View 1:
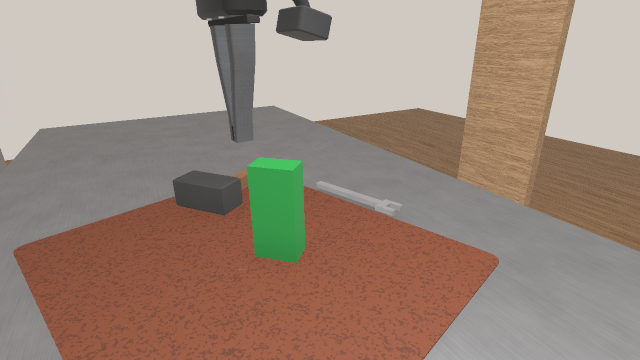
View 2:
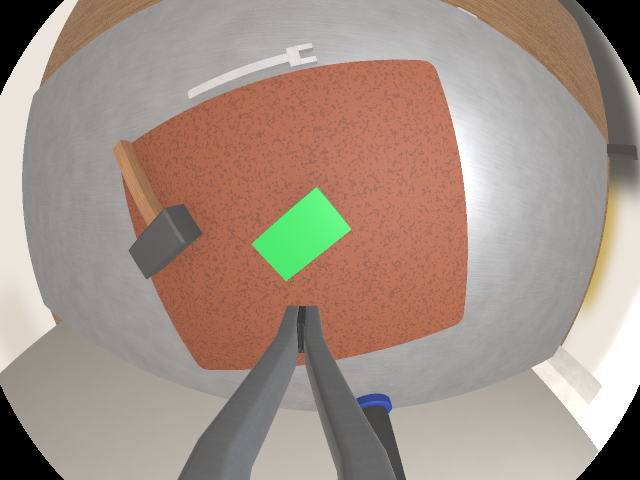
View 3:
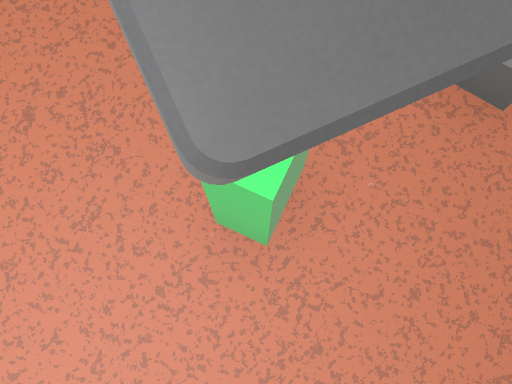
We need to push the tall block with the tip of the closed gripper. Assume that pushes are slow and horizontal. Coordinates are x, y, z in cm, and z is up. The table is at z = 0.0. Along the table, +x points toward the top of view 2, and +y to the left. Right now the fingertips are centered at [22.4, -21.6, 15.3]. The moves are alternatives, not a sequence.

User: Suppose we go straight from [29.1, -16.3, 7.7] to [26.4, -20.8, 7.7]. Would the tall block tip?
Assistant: Yes

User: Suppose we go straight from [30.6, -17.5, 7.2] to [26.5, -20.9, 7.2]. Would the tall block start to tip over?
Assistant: Yes

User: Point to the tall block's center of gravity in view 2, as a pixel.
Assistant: [305, 220]

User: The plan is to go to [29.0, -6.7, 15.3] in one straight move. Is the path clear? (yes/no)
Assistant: yes

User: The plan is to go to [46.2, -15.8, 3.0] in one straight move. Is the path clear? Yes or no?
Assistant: Yes
